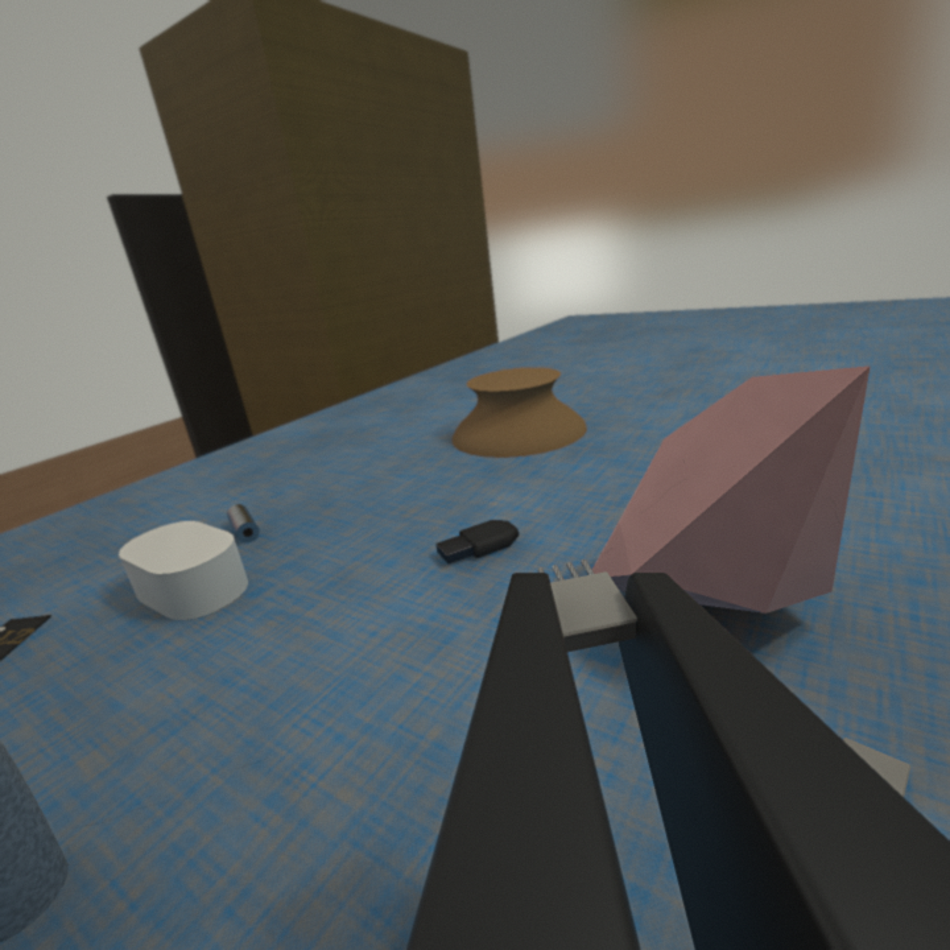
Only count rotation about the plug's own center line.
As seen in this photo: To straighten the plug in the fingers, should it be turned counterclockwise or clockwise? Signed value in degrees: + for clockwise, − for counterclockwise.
7
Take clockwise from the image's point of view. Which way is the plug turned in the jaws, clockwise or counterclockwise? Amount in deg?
Counterclockwise, 7 degrees
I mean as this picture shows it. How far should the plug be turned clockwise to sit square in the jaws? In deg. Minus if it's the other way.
7
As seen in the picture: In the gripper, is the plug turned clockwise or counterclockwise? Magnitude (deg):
Counterclockwise, 7 degrees
